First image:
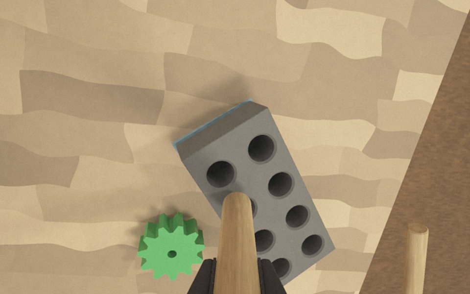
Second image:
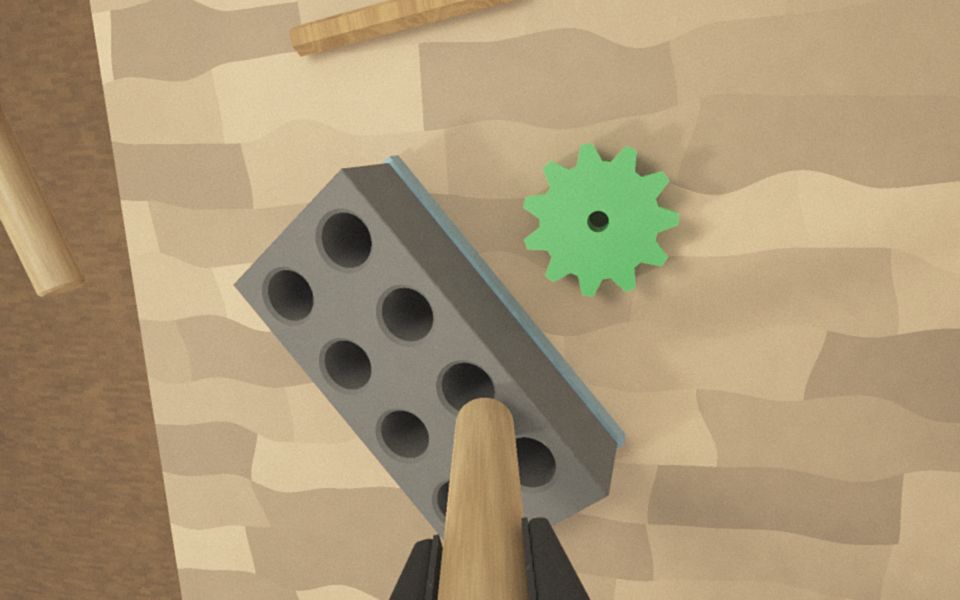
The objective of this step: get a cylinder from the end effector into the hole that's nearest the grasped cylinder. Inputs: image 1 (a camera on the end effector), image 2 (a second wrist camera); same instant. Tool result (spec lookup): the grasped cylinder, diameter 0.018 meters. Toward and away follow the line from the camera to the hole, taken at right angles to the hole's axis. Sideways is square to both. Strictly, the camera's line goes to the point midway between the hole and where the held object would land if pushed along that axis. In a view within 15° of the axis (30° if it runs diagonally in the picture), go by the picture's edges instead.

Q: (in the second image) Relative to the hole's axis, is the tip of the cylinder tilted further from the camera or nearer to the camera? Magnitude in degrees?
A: 11° further
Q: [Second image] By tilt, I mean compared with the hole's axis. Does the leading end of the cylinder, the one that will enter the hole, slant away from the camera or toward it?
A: away
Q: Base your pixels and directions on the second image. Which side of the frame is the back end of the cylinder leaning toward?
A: Right
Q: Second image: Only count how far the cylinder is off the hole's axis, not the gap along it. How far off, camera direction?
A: 2 mm too far from the camera.
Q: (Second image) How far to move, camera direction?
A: 2 mm toward the camera.
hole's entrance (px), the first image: (243, 210)
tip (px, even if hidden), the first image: (236, 204)
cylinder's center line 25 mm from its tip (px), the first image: (236, 224)
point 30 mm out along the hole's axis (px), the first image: (259, 235)
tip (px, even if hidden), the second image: (484, 422)
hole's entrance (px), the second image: (466, 390)
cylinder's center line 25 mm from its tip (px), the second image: (484, 465)
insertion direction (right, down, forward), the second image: [0.30, -0.26, 0.92]
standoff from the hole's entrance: 6 mm
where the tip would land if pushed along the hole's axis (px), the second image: (490, 414)
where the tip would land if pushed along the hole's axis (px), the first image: (234, 200)
